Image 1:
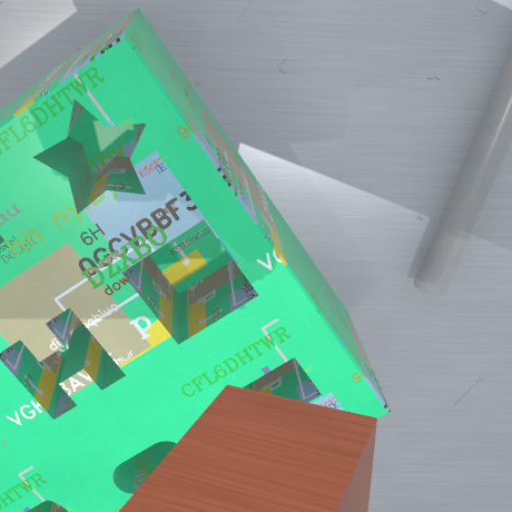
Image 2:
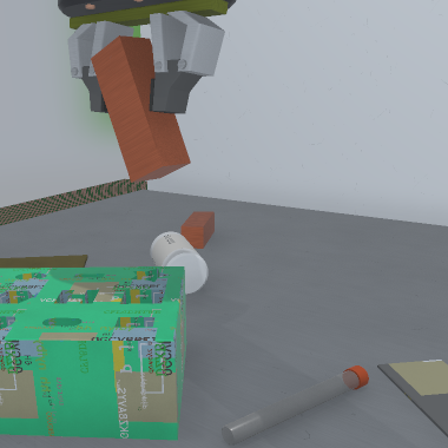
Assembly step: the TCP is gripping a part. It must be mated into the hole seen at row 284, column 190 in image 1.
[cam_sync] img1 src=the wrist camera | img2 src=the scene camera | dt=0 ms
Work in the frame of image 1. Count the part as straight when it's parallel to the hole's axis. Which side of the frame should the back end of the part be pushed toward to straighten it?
Right
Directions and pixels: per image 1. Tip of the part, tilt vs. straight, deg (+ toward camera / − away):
-7°
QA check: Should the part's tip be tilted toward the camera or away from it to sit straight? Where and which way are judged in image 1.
The tip should be tilted 7° toward the camera.
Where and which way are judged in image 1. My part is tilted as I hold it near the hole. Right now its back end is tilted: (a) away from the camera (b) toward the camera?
b
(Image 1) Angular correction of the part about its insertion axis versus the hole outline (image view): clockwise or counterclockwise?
counterclockwise
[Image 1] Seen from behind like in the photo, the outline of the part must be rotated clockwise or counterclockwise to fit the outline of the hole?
counterclockwise
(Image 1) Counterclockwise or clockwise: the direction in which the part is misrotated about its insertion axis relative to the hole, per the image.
clockwise
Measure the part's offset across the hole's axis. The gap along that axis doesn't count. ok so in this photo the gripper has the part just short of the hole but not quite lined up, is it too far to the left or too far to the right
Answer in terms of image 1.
too far to the right
